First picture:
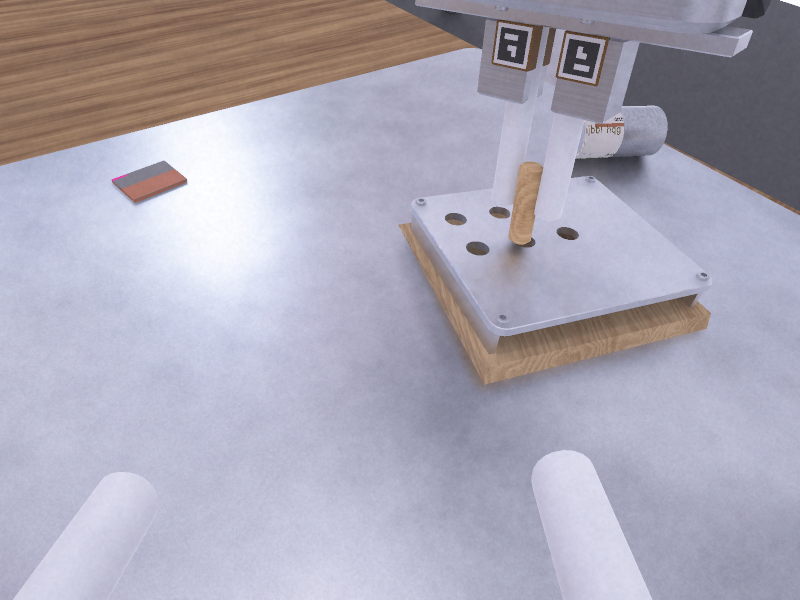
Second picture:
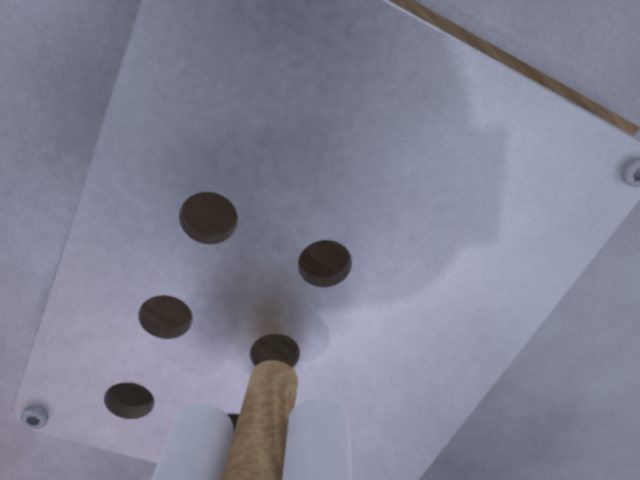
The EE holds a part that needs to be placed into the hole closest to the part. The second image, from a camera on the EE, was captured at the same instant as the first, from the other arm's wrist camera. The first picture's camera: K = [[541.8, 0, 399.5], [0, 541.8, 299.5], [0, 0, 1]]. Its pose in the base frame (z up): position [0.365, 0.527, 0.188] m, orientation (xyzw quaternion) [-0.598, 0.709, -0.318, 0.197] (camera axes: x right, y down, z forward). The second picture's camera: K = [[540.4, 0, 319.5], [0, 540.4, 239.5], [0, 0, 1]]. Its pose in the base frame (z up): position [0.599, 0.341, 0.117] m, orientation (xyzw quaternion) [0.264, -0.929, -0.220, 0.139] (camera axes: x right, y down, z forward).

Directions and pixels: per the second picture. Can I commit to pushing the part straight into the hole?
Not yet. Swing the part's rear end 8° right and 4° away from the camera, pivoting on its tip. Shift the part 4.7 mm towards the camera. Then push it straight in.
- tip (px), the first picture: (519, 240)
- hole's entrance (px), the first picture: (523, 240)
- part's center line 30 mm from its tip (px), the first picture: (529, 182)
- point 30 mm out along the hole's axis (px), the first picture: (538, 187)
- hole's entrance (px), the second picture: (275, 354)
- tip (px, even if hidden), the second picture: (274, 376)
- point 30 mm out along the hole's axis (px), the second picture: (275, 462)
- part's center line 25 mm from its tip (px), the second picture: (257, 461)
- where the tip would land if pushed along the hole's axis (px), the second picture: (274, 370)
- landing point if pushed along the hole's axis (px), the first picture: (518, 244)
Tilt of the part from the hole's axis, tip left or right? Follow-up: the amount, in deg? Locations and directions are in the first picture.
right, 5°
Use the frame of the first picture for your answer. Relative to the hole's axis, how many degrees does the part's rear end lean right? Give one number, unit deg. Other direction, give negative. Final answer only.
-5
